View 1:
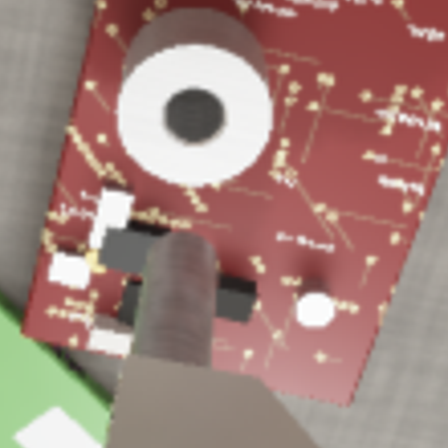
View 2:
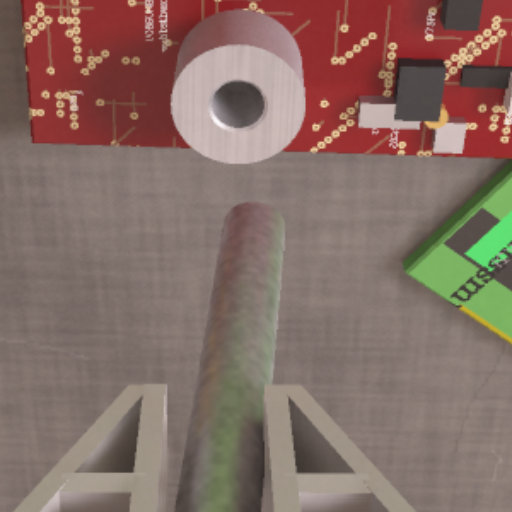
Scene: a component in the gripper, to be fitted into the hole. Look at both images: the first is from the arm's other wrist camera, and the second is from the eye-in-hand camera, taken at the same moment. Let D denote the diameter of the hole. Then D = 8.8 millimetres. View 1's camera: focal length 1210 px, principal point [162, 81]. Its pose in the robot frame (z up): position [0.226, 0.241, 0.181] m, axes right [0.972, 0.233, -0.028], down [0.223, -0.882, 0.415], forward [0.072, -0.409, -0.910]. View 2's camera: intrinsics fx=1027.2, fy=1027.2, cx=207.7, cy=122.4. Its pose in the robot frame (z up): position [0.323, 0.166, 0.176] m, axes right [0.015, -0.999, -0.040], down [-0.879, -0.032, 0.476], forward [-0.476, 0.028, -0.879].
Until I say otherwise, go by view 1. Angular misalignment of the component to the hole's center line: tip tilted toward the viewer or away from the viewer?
Away
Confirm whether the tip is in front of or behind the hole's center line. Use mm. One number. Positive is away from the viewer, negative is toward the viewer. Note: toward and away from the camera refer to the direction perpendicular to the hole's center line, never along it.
2.5
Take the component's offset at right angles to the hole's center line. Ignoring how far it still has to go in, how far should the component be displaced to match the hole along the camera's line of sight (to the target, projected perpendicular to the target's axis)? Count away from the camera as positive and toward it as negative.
-2.5 mm
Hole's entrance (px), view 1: [194, 116]
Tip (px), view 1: [182, 263]
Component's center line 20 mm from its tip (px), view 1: [170, 354]
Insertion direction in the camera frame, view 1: [0.03, -0.41, 0.91]
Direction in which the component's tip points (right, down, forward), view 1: [0.08, -0.33, 0.94]
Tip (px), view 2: [254, 226]
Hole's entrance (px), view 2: [238, 106]
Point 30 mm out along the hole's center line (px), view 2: [235, 204]
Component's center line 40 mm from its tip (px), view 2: [224, 463]
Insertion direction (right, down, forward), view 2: [0.04, -0.48, 0.88]
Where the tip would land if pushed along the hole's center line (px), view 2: [254, 109]
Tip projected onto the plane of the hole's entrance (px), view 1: [185, 132]
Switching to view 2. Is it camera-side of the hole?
No.
